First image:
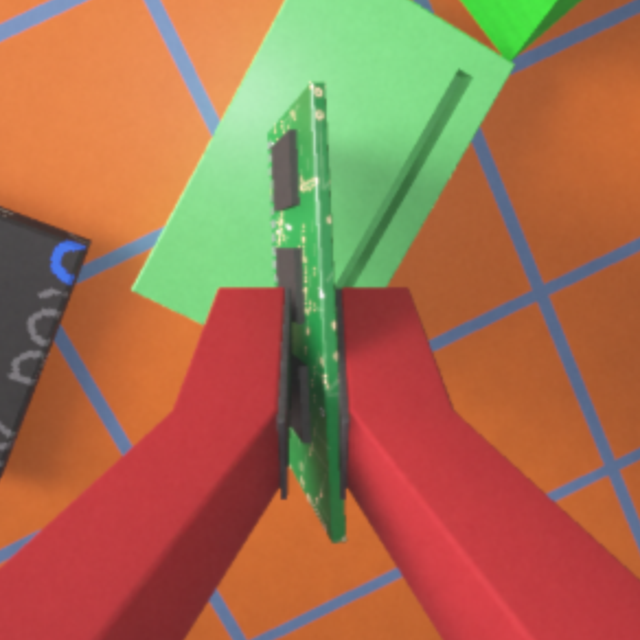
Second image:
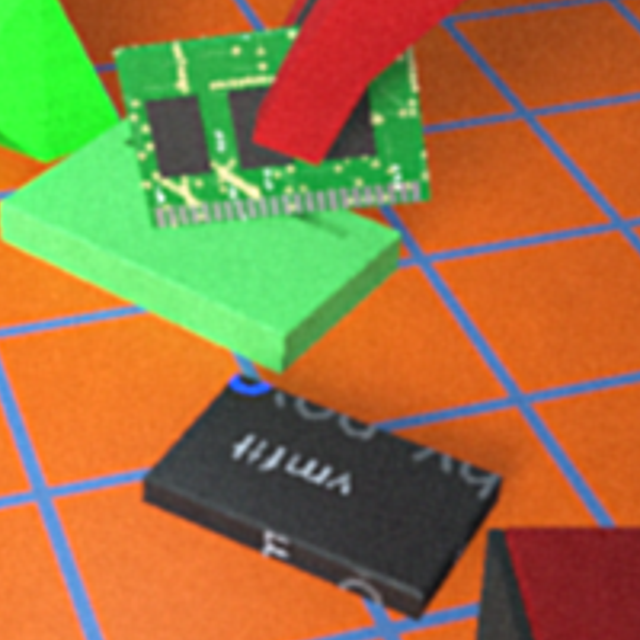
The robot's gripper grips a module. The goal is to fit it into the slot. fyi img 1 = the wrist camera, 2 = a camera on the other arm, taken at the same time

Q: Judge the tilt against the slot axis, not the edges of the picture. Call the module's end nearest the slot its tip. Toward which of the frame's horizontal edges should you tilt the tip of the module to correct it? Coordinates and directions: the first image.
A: Toward the top edge
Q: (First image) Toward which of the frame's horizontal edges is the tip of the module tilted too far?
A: Toward the bottom edge
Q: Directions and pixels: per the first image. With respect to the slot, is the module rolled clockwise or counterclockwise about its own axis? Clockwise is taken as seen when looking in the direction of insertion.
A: counterclockwise
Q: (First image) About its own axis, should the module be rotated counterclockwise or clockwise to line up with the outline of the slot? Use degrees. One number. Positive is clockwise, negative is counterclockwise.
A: 30
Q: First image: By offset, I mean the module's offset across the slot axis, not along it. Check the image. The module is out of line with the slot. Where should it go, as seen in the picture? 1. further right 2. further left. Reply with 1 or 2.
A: 1
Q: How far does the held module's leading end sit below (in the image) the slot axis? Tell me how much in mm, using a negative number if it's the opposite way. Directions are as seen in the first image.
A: 11
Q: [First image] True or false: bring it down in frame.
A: False
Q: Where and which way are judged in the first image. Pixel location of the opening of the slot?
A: [389, 207]
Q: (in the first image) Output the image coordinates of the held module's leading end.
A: [279, 290]
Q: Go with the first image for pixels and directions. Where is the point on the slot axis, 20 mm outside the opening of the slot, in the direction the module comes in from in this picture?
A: [421, 231]
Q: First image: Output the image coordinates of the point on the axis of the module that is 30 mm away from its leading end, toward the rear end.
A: [321, 307]
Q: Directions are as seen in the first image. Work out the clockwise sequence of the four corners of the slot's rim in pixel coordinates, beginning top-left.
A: [458, 68], [473, 77], [323, 339], [308, 331]
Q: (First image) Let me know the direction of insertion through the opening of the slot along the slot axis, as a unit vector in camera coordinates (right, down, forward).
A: [-0.11, -0.18, 0.98]
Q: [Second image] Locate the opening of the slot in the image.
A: [233, 185]
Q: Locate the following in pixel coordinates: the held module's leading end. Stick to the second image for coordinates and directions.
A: [289, 213]
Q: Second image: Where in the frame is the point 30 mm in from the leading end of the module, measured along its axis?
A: [261, 52]
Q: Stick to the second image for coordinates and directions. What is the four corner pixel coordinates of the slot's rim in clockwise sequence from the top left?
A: [122, 143], [131, 136], [352, 231], [343, 238]
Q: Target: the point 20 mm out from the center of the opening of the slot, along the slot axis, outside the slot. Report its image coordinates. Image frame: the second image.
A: [238, 91]
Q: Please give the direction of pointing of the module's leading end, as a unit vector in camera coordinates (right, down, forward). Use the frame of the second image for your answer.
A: [0.19, 0.84, 0.51]
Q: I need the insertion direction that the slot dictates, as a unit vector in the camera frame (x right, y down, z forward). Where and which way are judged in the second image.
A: [-0.02, 0.77, 0.63]
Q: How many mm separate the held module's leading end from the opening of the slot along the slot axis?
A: 8 mm
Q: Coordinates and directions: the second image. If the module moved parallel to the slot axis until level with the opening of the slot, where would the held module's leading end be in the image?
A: [286, 251]
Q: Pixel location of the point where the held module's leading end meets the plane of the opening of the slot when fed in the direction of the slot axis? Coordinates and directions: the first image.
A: [276, 277]
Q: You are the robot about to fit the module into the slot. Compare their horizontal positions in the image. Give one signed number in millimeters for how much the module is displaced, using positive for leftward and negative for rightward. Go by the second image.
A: -10 mm
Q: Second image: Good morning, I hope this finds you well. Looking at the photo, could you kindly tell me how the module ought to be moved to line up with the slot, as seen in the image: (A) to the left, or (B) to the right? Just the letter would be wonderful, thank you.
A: A
